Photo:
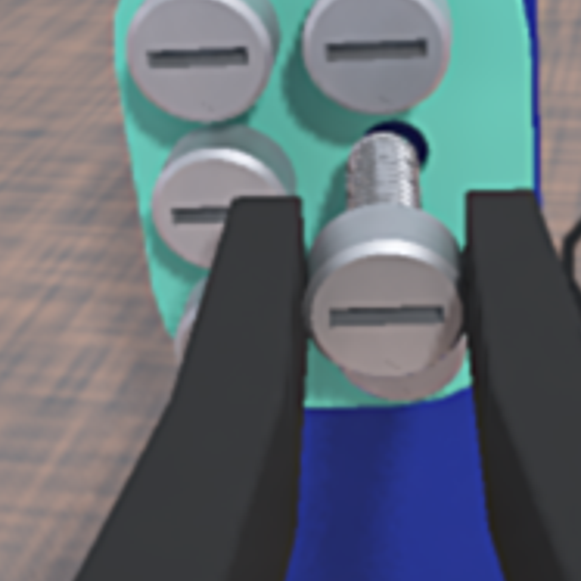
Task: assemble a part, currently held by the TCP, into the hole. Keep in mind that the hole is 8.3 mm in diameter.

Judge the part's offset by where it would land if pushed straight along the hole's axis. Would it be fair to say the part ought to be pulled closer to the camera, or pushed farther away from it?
pushed

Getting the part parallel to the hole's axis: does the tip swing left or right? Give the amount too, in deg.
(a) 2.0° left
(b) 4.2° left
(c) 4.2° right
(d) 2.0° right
c

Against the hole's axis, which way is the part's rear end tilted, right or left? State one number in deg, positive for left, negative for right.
-4.2

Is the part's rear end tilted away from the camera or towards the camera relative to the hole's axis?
Away

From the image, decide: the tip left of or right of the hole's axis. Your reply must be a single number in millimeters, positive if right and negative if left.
-1
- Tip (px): (382, 163)
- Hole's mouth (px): (394, 152)
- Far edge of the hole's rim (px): (390, 183)
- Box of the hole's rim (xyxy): [359, 120, 429, 183]
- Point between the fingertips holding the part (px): (385, 261)
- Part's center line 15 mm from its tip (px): (384, 236)
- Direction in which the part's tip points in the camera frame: [-0.03, -0.46, 0.89]
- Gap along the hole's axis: 9 mm
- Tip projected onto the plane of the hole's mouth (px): (386, 129)
